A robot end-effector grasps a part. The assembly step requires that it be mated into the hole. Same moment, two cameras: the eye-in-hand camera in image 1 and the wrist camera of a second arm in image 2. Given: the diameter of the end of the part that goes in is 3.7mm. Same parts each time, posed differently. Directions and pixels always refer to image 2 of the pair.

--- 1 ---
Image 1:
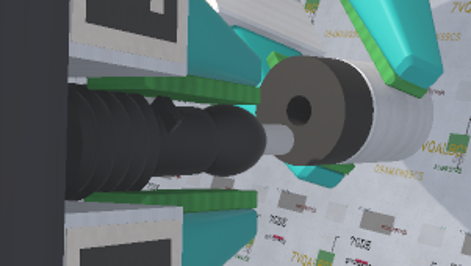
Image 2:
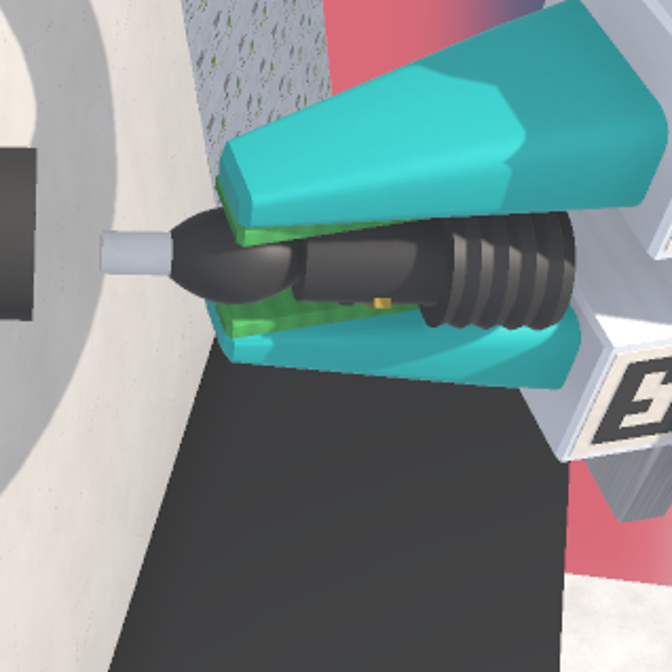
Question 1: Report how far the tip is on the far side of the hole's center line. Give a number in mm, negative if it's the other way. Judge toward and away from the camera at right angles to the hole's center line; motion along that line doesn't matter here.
3.7
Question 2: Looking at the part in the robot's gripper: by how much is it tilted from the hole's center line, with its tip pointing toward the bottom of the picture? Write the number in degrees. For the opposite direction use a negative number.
0
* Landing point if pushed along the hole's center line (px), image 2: (34, 250)
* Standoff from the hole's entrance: 5.6 mm

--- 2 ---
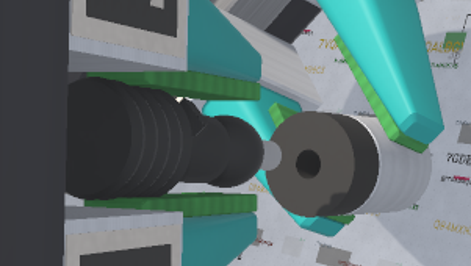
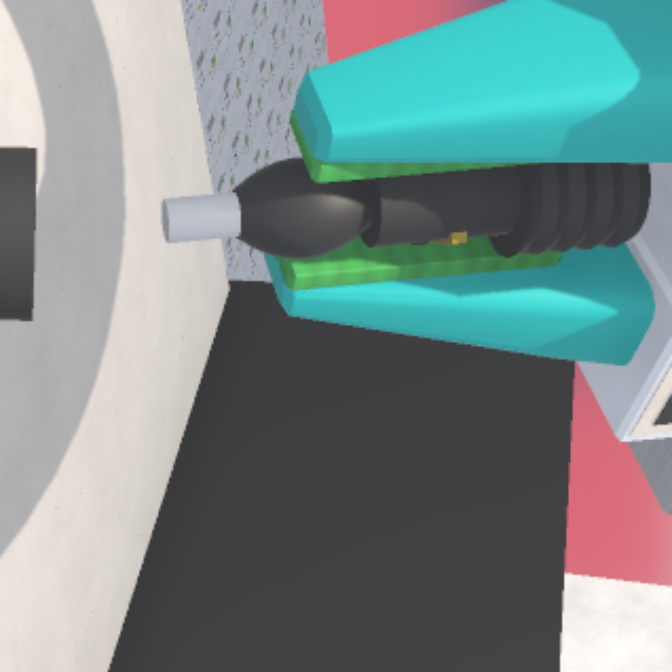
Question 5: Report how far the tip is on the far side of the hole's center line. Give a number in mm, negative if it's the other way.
-0.1
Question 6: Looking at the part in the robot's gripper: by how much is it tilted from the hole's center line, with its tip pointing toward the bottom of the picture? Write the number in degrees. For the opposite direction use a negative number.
7
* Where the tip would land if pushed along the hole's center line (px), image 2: (35, 218)
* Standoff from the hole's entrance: 10.6 mm

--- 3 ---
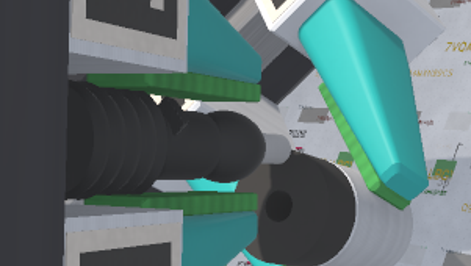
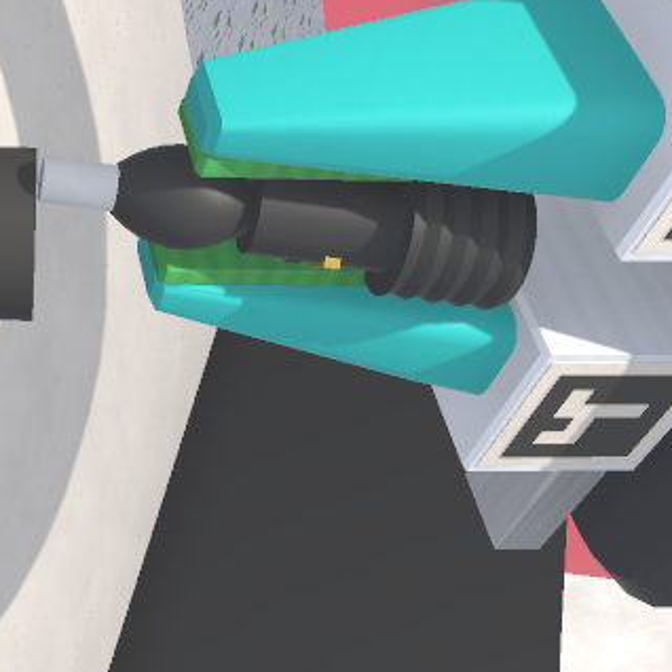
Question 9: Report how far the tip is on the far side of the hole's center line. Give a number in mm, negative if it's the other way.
-5.4
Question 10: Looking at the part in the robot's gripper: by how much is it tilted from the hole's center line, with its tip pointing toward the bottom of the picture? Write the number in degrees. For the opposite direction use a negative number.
-6
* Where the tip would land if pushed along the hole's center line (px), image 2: (35, 178)
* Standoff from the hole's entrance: 0.4 mm

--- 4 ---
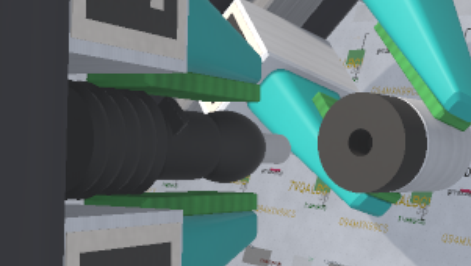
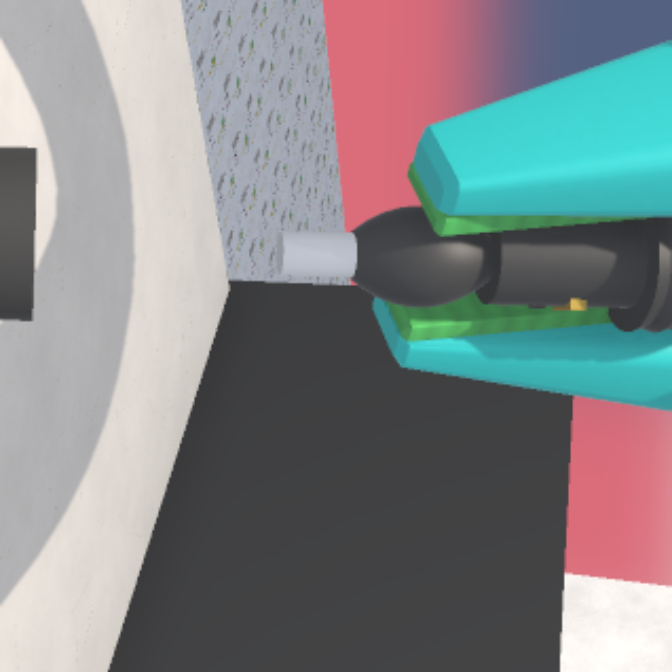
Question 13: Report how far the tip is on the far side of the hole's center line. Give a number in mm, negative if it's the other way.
0.9
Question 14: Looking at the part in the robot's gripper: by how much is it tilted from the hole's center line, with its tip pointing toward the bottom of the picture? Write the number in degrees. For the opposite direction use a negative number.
0
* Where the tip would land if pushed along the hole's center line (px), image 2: (34, 247)
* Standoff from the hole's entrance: 20.1 mm

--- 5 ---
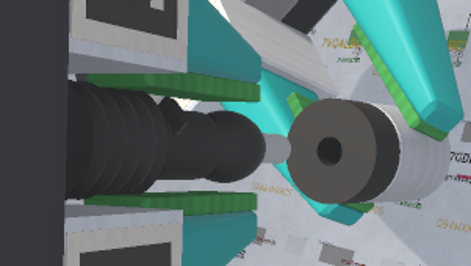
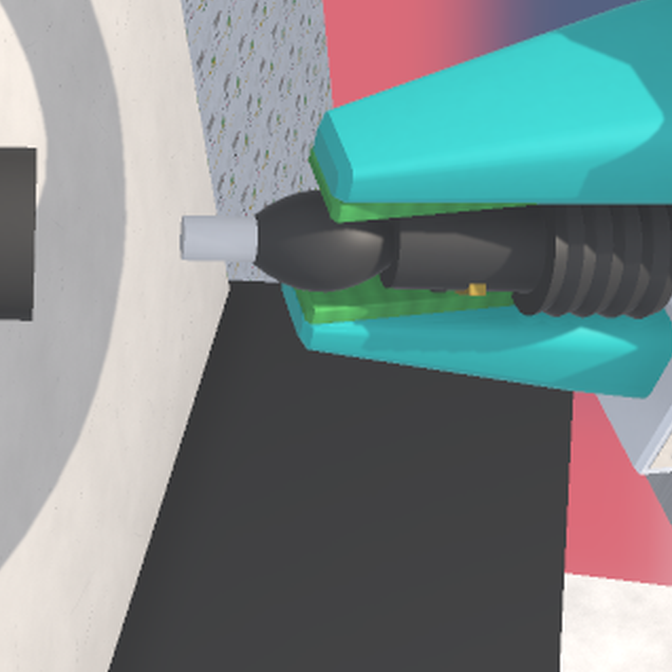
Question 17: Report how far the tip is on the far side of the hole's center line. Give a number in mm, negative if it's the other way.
0.0
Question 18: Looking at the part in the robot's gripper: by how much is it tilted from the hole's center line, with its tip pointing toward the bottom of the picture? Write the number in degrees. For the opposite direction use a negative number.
0
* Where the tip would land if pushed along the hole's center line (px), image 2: (34, 234)
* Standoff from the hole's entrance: 12.0 mm
